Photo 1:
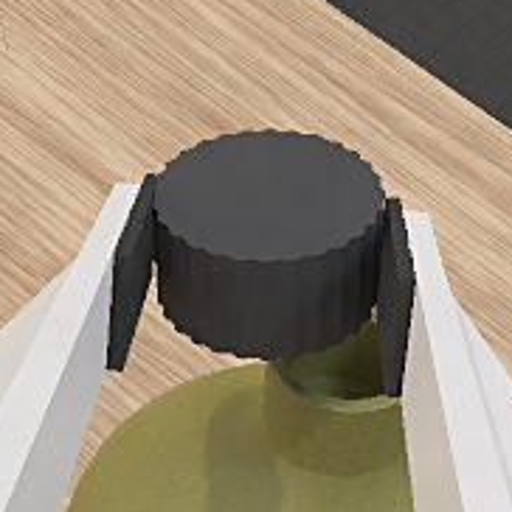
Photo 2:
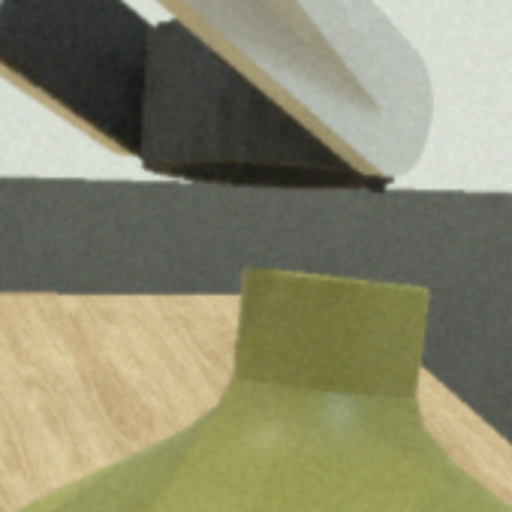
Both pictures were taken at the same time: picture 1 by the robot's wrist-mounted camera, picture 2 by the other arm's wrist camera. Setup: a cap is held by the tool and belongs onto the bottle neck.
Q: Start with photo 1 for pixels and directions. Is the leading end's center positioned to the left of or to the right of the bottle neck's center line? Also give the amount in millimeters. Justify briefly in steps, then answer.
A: Leading end at (269, 286), bottle neck at (345, 355)
Gap along the axis ≈ 8.3 mm
Pushed straight on, it lands at (262, 348)
Its miss has a component of 82.9 px to the left
Scale that way ≈ 9.56 px/mm
Offset = 82.9 / 9.56 = 8.7 mm
Final answer: 8.7 mm left
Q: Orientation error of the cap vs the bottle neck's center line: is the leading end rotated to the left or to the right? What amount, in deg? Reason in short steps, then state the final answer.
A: Leading end at (269, 286)
10 mm back along its center line: (268, 206)
If it were straight, that would be at (277, 207)
The difference has a component of 8.6 px to the left
At about 10.23 px/mm, that's 8.6 / 10.23 = 0.8 mm
Its back end leans asin(0.8 / 10) = 5° that way, so its leading end points to the right
Final answer: 5° right
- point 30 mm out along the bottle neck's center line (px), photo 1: (379, 115)
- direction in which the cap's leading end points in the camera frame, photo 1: [-0.02, 0.83, 0.55]
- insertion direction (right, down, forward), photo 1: [-0.10, 0.83, 0.55]
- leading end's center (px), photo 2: (268, 175)
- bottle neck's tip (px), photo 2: (337, 277)
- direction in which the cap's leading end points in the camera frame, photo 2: [-0.05, 1.00, 0.08]
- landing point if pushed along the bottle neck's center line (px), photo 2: (258, 267)
